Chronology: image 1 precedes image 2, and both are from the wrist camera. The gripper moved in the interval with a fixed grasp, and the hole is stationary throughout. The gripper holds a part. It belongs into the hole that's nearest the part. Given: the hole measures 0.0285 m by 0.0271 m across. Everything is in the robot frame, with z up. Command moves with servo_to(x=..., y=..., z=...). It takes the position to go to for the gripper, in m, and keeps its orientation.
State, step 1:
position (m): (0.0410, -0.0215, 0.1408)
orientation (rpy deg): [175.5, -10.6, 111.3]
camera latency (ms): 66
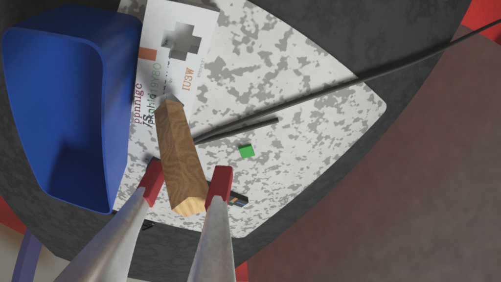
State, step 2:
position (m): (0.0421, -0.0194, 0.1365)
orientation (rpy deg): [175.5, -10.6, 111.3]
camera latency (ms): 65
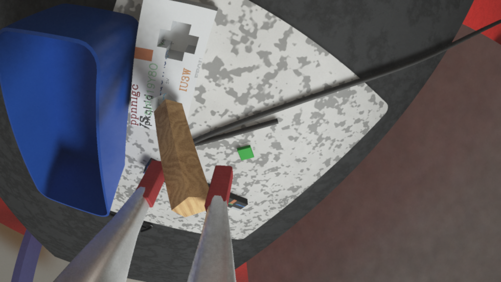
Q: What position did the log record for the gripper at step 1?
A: (0.0410, -0.0215, 0.1408)

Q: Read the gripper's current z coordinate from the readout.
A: 0.1365
